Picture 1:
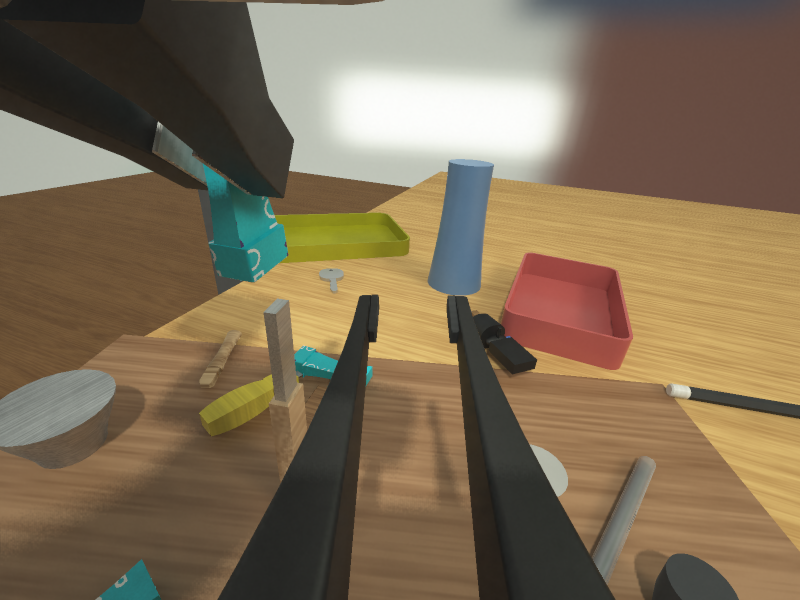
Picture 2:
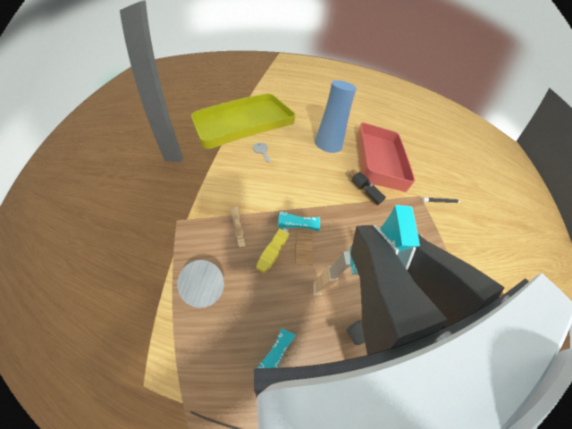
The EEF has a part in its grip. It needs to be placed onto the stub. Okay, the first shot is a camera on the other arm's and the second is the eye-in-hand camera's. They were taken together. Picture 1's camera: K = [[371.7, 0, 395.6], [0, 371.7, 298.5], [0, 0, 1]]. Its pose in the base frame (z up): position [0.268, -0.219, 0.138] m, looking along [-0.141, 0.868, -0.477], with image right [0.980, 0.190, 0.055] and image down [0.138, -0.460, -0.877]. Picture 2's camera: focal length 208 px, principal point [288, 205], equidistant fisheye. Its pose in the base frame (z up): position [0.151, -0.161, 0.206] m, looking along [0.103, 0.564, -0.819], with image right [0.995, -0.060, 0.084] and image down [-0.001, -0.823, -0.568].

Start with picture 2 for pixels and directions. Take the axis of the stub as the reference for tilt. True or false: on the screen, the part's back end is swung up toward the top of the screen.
False
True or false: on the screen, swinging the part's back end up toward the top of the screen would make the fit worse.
False
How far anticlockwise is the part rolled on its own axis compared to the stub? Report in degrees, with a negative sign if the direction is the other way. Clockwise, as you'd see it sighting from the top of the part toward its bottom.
-7
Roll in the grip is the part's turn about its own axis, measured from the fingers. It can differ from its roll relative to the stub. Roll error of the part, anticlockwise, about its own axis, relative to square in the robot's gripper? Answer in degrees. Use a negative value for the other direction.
-7
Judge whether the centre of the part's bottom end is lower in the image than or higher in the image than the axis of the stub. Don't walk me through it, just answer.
lower
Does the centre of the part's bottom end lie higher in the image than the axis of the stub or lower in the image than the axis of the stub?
lower
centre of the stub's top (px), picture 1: [276, 306]
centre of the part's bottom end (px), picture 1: [254, 265]
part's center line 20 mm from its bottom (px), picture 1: [240, 201]
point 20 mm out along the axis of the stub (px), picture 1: [270, 253]
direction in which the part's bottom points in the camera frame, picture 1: [-0.01, 0.83, 0.55]
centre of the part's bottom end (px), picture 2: [359, 260]
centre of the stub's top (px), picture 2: [347, 257]
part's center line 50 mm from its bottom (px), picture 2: [401, 229]
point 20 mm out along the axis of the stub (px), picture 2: [357, 246]
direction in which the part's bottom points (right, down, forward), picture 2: [-0.06, 0.49, 0.87]
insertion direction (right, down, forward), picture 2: [-0.08, 0.57, 0.82]
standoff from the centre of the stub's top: 19.4 mm
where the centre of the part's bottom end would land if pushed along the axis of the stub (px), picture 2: [349, 269]
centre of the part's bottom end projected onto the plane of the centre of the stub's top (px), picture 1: [262, 319]
